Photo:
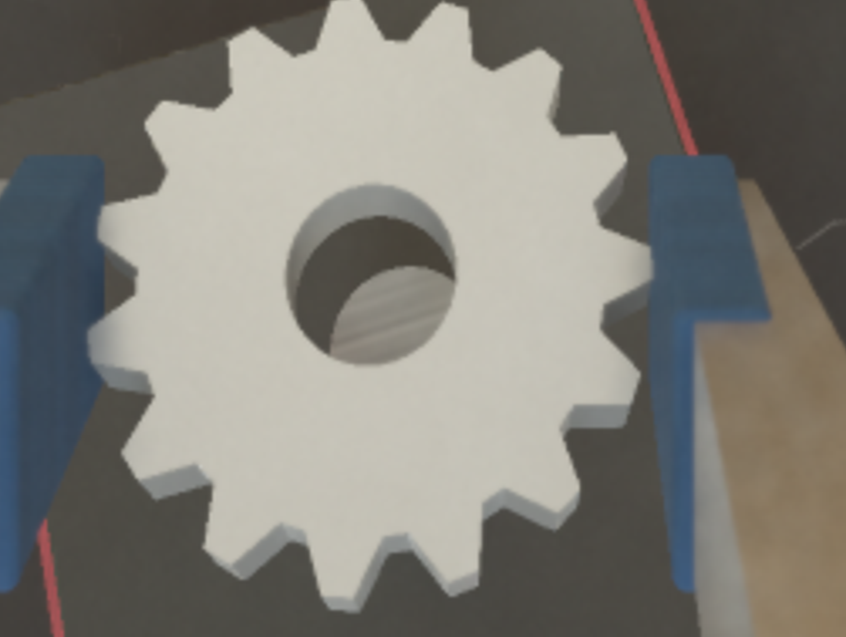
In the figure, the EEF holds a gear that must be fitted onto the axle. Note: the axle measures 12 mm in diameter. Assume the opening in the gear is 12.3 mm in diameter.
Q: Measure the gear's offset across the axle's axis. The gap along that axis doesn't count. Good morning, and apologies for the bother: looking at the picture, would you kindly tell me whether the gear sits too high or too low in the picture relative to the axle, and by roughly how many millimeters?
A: Too high, by 1.5 mm
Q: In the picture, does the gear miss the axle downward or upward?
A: It misses upward in the picture.
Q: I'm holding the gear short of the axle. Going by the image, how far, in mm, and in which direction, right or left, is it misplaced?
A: 1.9 mm, left
